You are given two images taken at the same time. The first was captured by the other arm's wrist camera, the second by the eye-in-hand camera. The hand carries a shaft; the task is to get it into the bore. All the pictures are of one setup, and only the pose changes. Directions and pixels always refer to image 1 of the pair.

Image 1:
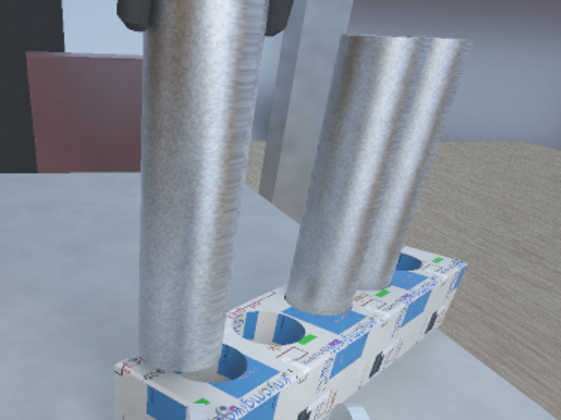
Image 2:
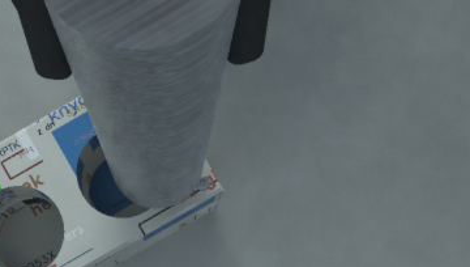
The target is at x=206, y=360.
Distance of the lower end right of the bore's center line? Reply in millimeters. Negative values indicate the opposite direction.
-10.9
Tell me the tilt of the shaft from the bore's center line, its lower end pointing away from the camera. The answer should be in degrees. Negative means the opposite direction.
0
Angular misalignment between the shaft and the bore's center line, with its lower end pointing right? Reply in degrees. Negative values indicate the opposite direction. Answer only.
0
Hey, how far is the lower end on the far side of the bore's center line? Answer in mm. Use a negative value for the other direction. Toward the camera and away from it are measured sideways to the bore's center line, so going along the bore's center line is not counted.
-6.2

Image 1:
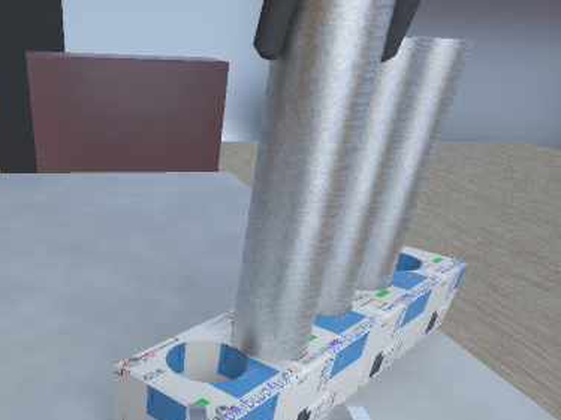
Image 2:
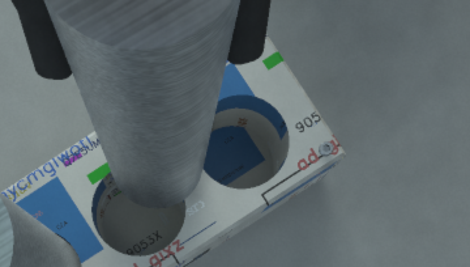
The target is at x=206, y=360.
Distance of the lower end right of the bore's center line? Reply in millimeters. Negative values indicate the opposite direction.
23.7
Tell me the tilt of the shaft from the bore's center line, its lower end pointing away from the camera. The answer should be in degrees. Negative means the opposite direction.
0
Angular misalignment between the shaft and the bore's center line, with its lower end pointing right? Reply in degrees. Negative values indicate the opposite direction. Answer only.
0
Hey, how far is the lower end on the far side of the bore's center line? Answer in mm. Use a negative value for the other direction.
18.9
